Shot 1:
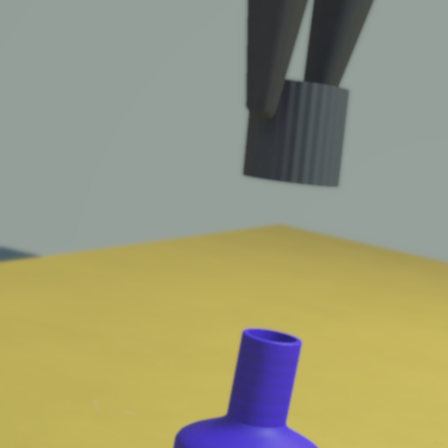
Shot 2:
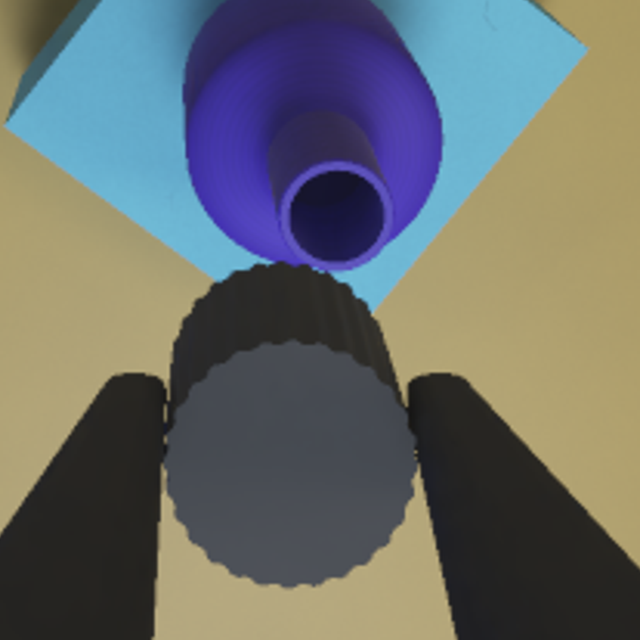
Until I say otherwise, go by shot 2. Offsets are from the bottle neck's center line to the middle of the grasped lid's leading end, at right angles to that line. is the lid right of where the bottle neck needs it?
no

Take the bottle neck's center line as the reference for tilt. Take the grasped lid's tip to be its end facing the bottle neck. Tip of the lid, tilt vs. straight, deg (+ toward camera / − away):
-4.8°

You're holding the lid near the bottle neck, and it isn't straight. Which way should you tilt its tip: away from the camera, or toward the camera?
toward
